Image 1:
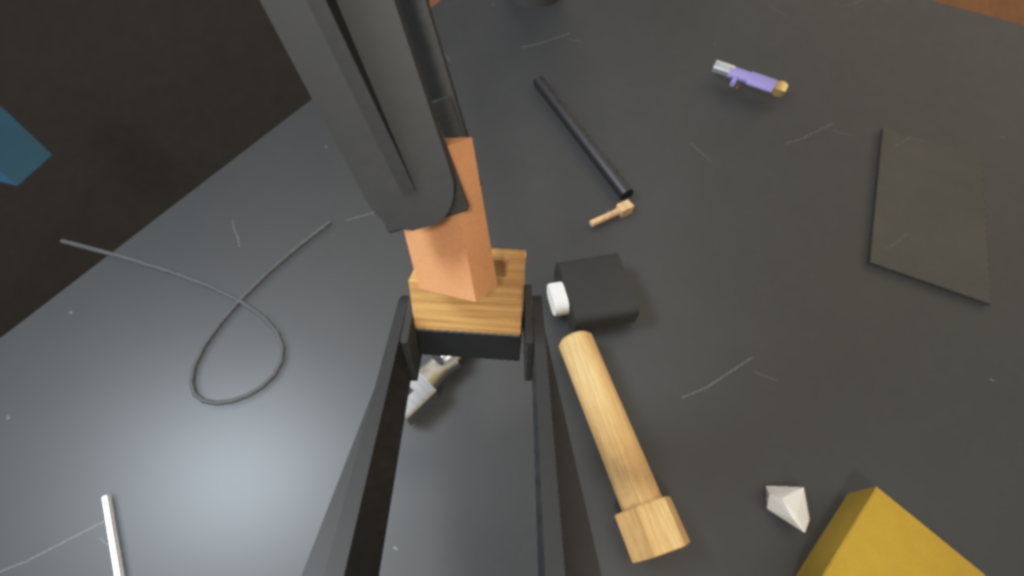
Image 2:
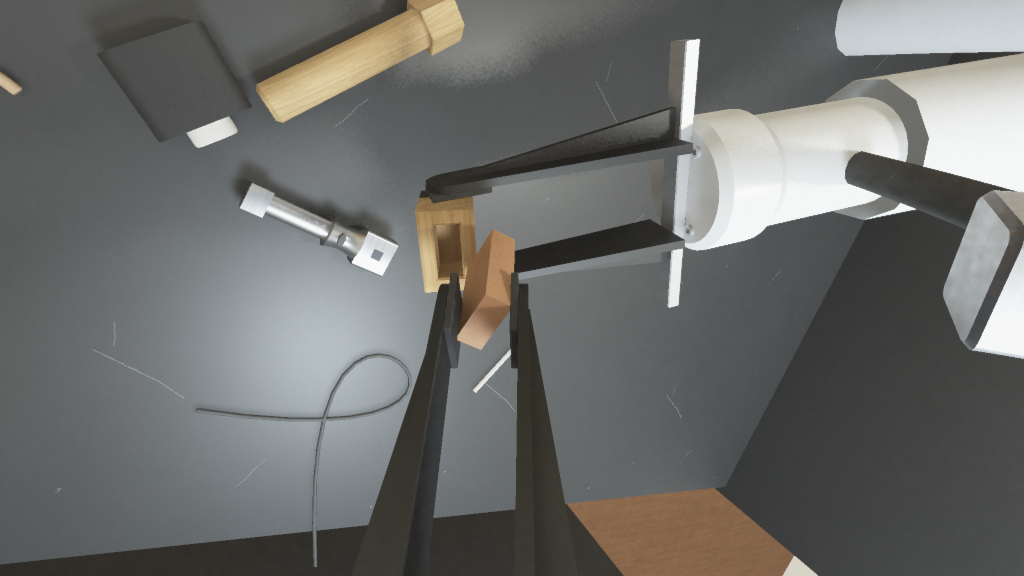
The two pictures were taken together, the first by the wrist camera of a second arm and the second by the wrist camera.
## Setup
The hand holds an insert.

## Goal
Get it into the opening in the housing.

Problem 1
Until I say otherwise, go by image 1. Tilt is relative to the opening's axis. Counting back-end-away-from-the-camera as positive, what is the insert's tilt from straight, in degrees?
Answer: 9 degrees

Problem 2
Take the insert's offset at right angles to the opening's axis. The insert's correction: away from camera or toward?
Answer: Away from the camera.

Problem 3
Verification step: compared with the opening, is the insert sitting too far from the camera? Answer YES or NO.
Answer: NO

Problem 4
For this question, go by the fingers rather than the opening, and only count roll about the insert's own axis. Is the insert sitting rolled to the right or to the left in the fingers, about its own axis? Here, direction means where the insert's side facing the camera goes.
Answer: Left

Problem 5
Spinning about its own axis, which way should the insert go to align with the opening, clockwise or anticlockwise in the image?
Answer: It should go anticlockwise.

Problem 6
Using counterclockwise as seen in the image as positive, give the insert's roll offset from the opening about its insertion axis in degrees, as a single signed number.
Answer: -31
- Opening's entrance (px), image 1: (470, 264)
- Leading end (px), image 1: (457, 287)
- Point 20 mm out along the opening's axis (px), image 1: (467, 200)
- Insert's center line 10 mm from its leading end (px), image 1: (449, 252)
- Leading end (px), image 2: (490, 255)
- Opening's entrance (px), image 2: (448, 252)
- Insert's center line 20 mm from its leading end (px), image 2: (486, 289)
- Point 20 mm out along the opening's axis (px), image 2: (446, 276)
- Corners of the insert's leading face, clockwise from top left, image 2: (492, 228), (514, 239), (488, 279), (467, 269)
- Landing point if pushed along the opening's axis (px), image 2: (490, 252)
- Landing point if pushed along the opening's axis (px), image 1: (457, 294)

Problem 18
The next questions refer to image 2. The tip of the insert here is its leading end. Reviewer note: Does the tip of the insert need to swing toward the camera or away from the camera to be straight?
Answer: The tip needs to swing 10° away from the camera.
